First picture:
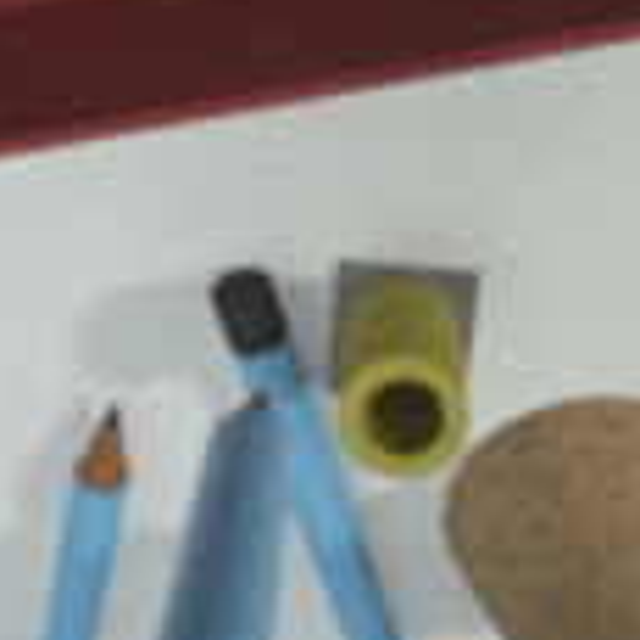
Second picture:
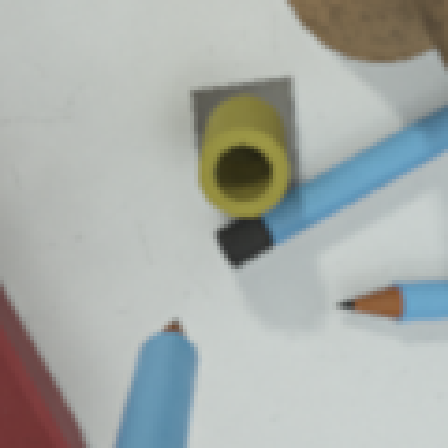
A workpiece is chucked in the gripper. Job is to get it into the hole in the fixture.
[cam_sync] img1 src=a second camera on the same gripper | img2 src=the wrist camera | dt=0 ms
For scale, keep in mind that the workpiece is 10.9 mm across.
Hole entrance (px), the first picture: (404, 418)
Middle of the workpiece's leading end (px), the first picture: (261, 394)
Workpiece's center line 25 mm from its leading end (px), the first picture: (244, 481)
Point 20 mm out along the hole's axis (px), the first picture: (406, 477)
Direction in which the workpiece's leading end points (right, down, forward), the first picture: [0.00, -0.28, 0.96]
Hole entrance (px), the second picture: (243, 173)
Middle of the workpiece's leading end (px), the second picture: (175, 321)
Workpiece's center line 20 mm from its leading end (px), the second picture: (166, 367)
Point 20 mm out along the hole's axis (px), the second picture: (241, 200)
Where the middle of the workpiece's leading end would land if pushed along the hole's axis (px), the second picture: (186, 267)
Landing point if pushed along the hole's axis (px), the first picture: (276, 315)
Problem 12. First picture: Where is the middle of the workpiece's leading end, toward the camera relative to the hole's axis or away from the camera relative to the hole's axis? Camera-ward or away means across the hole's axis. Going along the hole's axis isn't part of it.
Toward
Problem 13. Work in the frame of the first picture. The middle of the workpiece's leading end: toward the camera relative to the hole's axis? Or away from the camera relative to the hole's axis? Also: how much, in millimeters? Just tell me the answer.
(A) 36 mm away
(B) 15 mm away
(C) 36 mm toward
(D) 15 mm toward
D
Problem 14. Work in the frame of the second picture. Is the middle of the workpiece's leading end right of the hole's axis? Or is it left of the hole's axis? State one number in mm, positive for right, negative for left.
-9
